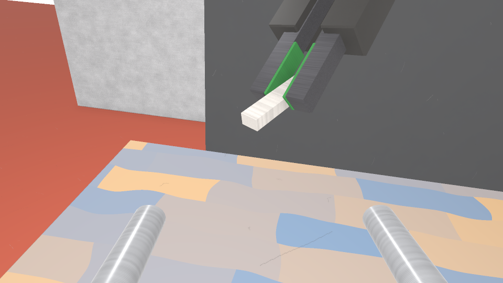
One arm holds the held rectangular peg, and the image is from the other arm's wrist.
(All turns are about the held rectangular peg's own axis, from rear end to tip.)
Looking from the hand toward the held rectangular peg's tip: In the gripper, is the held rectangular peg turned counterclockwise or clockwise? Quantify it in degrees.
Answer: counterclockwise, 10°
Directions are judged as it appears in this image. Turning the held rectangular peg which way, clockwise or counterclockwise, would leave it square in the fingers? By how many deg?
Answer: counterclockwise, 10°
